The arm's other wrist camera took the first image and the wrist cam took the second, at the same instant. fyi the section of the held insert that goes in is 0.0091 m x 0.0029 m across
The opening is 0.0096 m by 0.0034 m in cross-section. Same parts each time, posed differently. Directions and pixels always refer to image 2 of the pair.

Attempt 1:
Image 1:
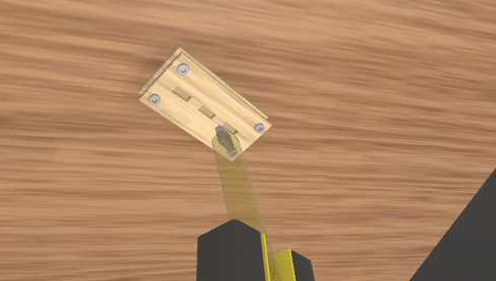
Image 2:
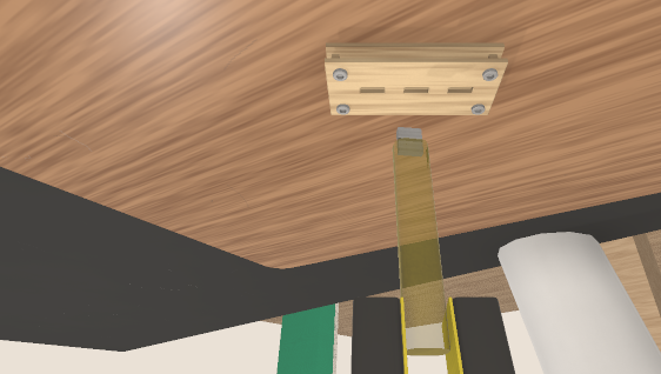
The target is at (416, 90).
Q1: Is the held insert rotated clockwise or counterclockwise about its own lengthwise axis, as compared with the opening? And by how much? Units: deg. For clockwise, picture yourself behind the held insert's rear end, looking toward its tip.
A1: clockwise, 8°
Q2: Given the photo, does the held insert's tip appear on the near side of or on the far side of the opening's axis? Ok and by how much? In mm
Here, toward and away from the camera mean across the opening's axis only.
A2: far side, 2.4 mm
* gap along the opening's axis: 16.8 mm

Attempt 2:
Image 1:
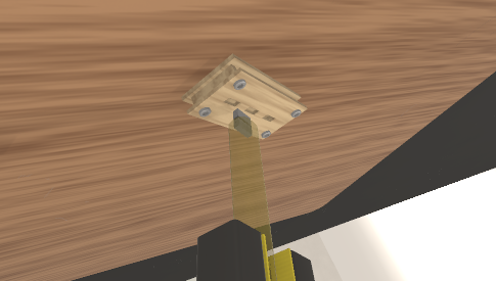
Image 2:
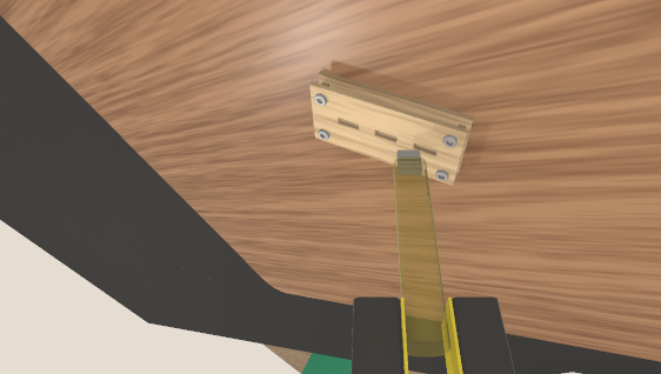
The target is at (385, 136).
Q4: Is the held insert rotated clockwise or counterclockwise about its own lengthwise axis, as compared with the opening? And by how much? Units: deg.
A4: counterclockwise, 2°
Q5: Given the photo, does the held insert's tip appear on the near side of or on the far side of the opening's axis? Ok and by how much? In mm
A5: near side, 3.7 mm
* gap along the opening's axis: 4.6 mm

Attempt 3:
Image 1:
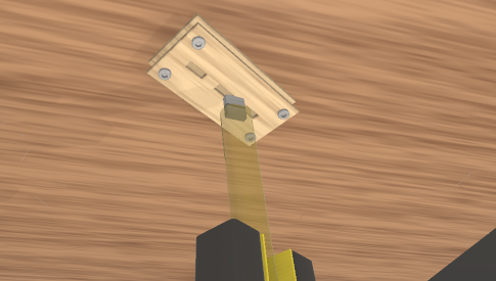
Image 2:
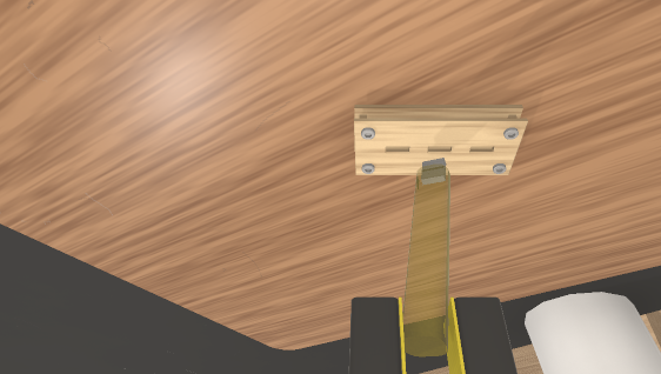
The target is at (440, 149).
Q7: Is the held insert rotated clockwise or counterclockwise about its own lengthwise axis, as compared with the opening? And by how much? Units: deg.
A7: counterclockwise, 22°
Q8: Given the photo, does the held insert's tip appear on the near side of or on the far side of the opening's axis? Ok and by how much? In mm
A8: far side, 2.3 mm
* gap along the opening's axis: 4.2 mm

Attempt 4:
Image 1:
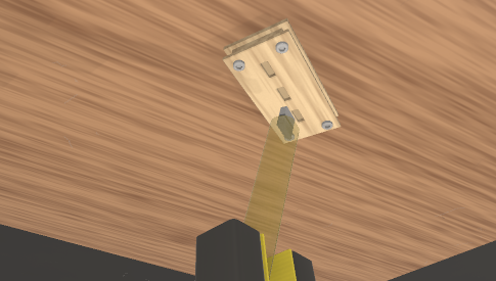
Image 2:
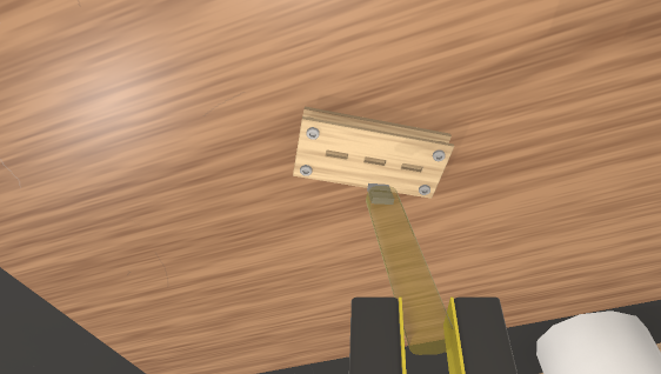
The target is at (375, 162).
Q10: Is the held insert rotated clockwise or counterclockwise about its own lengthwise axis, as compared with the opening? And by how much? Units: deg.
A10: counterclockwise, 1°
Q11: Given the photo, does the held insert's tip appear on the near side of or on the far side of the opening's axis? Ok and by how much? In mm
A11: far side, 2.0 mm
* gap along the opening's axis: 14.2 mm
